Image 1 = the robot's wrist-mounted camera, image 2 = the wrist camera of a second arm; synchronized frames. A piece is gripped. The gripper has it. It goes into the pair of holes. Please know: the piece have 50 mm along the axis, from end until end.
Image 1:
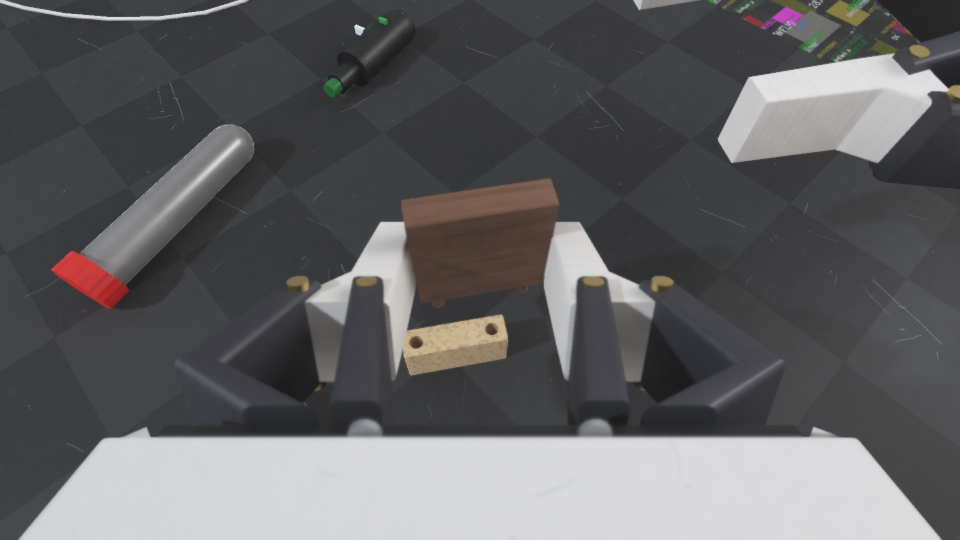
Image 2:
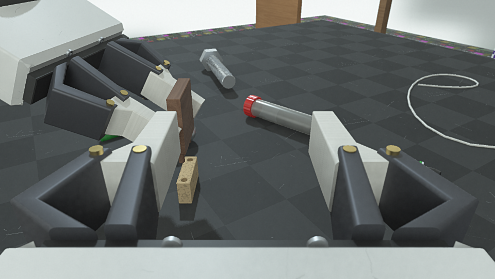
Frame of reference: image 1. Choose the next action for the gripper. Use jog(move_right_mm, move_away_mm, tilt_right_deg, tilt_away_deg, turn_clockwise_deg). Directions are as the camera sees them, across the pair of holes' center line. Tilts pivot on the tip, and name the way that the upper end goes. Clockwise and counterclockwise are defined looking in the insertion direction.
jog(-9.5, -3.6, 0, 0, 0)
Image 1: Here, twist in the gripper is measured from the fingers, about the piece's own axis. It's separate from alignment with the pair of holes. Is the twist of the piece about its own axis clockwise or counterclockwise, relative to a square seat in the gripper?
Counterclockwise
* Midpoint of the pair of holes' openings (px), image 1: (454, 335)
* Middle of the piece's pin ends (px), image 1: (480, 295)
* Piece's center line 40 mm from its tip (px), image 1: (479, 224)
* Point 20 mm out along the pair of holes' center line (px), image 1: (451, 310)
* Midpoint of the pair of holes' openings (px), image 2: (187, 169)
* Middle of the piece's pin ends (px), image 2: (185, 151)
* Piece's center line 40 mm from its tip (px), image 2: (180, 101)
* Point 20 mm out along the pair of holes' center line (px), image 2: (185, 147)
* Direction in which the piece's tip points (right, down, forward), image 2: [0.00, 0.87, 0.50]
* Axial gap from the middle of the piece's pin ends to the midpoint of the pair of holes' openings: 22.3 mm
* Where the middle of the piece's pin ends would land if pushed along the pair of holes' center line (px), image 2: (188, 176)
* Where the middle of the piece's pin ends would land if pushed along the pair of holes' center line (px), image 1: (480, 324)
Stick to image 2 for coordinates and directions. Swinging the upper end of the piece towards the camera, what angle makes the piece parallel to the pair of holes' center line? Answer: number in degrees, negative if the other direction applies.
0.0
